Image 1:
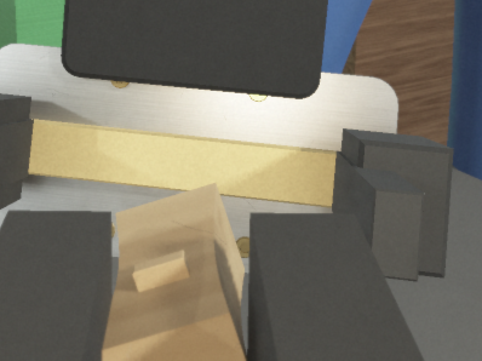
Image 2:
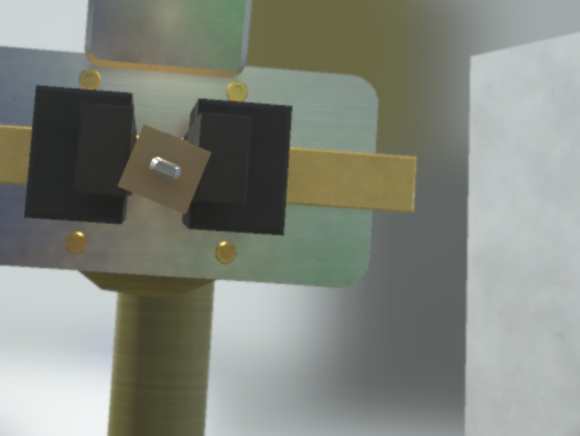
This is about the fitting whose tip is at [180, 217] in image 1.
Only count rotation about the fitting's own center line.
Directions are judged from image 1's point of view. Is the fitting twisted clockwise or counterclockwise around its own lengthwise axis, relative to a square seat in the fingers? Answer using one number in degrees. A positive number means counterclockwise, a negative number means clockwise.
18

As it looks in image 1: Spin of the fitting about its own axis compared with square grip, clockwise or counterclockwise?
Counterclockwise

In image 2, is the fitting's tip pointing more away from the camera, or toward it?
Toward

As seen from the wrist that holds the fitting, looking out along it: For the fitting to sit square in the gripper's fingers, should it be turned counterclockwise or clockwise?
Clockwise

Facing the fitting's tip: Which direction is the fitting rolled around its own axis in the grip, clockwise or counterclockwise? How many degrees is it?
18° clockwise
